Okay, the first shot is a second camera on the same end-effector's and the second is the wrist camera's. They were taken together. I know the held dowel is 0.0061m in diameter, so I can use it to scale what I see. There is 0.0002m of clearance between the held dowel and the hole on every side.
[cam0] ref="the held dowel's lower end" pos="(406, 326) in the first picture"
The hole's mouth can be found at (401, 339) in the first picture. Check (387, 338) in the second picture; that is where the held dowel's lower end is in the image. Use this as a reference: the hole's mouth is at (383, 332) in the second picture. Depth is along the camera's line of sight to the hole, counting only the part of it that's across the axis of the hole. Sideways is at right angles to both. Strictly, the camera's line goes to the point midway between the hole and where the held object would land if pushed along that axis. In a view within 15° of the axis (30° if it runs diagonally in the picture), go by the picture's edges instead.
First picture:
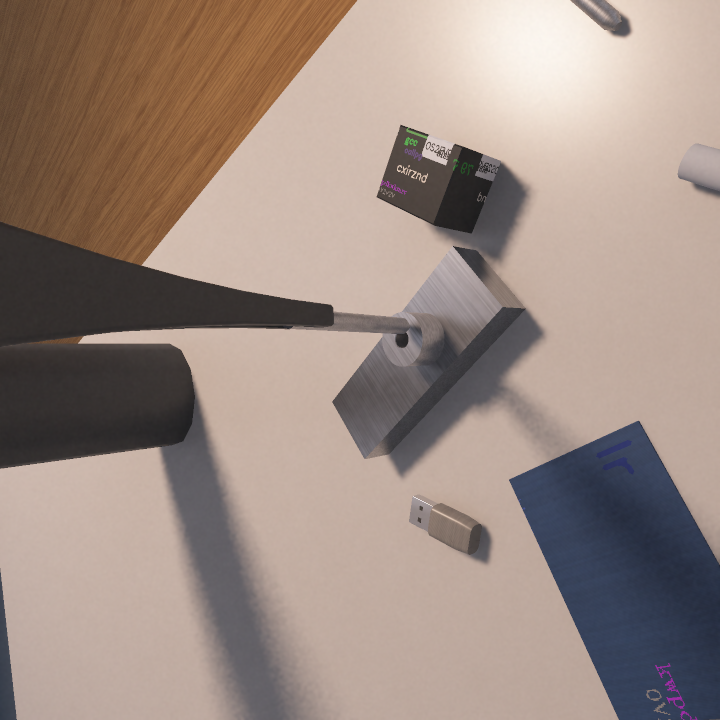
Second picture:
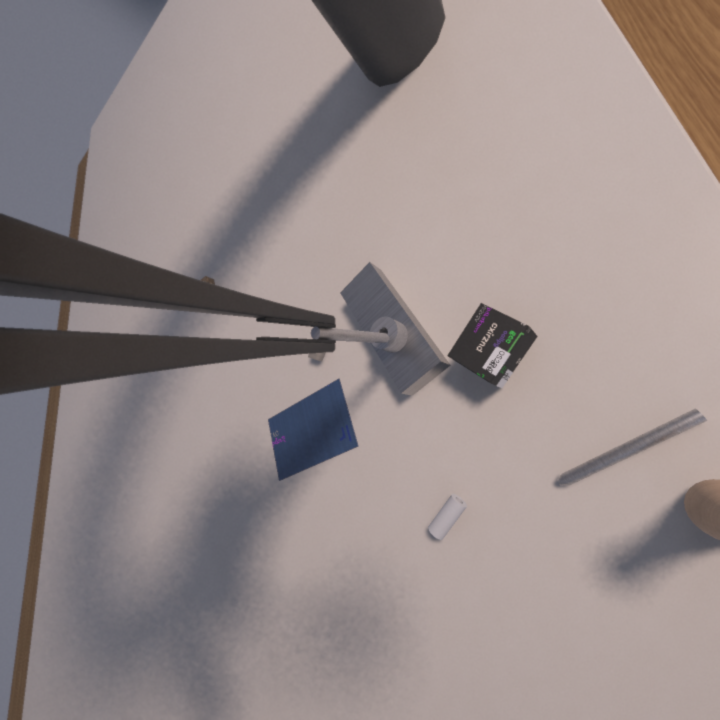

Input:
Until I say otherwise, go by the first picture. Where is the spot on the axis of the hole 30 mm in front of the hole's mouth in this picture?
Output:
(342, 339)
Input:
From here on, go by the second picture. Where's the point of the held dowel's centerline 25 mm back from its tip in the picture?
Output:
(364, 336)
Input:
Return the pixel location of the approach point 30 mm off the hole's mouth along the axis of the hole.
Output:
(354, 320)
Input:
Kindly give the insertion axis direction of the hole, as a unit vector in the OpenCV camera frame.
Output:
[0.58, 0.17, 0.79]
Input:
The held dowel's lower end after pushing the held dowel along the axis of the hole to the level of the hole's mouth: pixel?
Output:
(388, 339)
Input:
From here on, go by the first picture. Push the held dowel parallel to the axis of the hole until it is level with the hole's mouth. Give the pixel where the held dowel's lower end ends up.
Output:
(409, 326)
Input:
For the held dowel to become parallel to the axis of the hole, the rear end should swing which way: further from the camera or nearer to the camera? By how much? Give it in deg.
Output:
11 degrees further
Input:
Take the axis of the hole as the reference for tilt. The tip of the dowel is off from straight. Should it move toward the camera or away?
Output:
toward
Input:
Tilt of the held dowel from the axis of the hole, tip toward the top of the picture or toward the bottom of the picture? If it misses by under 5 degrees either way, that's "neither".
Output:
neither
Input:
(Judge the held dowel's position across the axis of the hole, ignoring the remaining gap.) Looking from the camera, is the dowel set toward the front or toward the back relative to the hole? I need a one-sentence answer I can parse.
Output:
It is set toward the front.
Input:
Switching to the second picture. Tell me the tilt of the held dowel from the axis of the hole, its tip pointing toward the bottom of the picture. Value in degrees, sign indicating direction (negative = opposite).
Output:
-10
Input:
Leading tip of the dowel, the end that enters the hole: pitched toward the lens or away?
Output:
Away
